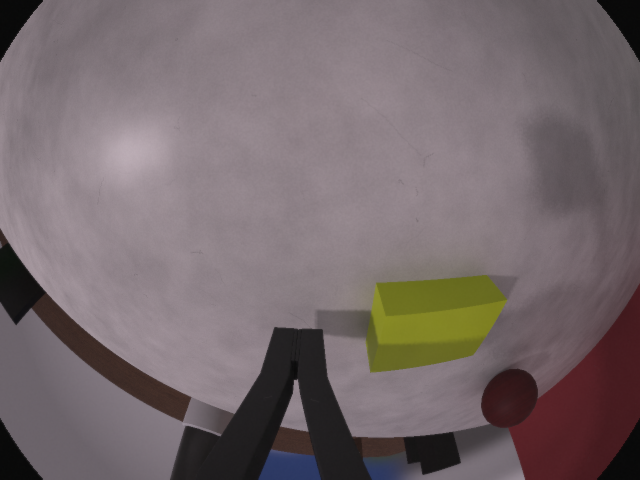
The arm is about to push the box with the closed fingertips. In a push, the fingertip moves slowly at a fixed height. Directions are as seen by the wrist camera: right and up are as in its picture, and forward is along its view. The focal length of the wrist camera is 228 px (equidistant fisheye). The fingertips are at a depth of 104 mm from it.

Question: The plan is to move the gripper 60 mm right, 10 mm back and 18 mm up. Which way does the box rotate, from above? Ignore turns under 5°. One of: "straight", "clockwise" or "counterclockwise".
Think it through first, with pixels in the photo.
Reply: The push goes from [299, 340] to [428, 308].
In the photo, it goes mostly right.
The center of mass is at [433, 325]. Projected to the push's height, it's at [436, 331].
The push's line passes above the center of mass.
Pushing right, above the center of mass, turns it clockwise.
Answer: clockwise

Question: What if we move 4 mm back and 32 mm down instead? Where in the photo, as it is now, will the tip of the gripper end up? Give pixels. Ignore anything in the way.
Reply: [300, 394]

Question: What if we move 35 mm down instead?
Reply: [301, 394]

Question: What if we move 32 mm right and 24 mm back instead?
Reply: [375, 363]

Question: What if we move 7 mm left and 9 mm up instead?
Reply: [284, 323]

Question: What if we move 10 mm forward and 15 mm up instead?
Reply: [300, 306]

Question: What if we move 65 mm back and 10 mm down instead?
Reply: [281, 463]
